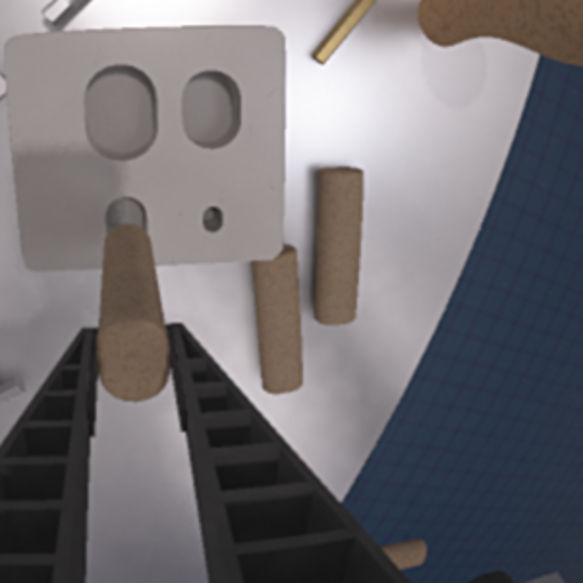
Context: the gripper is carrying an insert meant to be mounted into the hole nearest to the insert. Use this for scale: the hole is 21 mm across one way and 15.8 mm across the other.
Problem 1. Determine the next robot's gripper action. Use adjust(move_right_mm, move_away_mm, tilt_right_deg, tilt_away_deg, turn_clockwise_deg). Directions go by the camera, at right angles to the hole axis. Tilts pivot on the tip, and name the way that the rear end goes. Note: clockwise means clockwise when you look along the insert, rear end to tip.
adjust(0.0, 0.0, 0, 0, 0)
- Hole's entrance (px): (126,223)
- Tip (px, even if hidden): (128,253)
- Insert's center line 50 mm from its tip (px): (131,321)
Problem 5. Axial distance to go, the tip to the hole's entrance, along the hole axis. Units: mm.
Hard to tell from this far: roughly 26 to 49 mm. A closer look would help.
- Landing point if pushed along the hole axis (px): (126,223)
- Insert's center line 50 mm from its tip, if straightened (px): (131,321)
